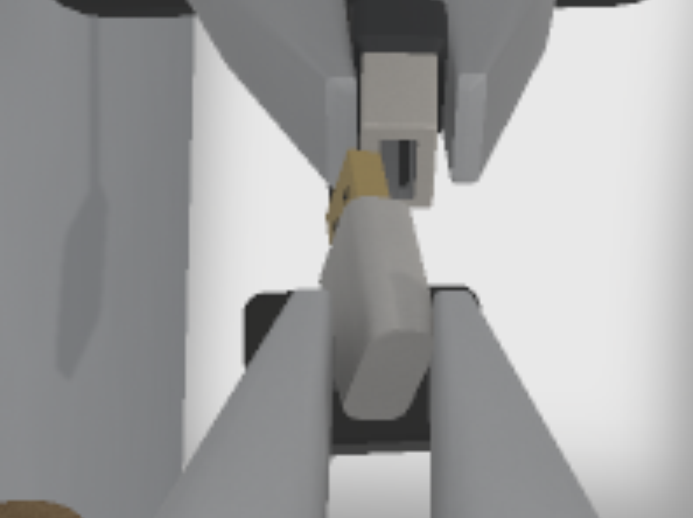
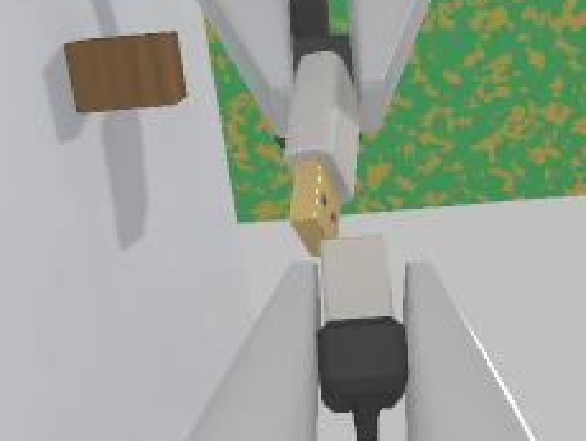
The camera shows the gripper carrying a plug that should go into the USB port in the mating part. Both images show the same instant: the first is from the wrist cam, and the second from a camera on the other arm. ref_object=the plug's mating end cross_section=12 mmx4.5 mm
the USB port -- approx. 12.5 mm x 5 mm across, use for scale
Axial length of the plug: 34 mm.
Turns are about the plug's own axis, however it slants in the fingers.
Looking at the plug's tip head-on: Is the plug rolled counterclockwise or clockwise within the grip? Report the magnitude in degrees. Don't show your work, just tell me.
16 degrees counterclockwise

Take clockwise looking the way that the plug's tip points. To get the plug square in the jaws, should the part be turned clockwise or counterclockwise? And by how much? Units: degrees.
16 degrees counterclockwise

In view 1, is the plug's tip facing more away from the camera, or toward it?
Away

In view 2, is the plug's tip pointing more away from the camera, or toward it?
Toward
